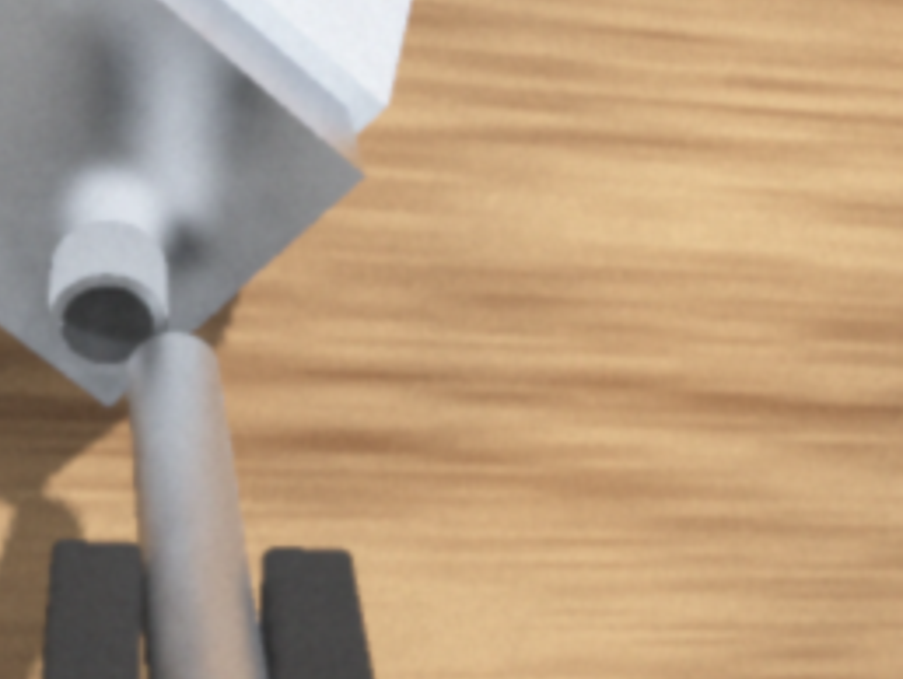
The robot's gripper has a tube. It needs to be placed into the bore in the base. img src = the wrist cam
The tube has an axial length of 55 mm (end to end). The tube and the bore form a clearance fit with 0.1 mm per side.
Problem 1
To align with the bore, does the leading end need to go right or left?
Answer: Left
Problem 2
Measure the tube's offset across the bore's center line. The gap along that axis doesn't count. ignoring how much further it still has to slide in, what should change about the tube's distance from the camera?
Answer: make it closer
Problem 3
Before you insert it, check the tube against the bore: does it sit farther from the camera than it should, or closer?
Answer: Farther
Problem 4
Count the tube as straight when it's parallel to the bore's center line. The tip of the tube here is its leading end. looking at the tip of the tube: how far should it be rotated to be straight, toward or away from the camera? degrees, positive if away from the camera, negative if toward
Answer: -3°
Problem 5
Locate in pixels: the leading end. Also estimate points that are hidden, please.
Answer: (173, 372)
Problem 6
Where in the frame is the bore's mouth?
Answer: (107, 325)
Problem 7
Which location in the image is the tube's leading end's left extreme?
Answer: (127, 373)
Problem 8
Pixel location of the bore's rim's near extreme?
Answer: (106, 284)
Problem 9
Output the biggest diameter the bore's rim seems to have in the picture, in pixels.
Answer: 94
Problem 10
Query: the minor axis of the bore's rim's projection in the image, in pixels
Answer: 79
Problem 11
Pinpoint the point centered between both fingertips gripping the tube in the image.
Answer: (200, 579)
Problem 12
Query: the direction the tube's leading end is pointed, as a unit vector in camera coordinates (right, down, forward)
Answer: [-0.02, -0.37, 0.93]
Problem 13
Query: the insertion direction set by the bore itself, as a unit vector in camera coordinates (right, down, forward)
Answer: [0.02, -0.42, 0.91]
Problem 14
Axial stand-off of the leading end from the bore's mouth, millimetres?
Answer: 1.9 mm
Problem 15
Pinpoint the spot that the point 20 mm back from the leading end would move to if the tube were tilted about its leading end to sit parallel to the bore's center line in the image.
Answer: (178, 505)
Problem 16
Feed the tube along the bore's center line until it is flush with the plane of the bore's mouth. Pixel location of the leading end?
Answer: (172, 361)
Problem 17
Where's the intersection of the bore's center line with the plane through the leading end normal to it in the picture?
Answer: (107, 336)
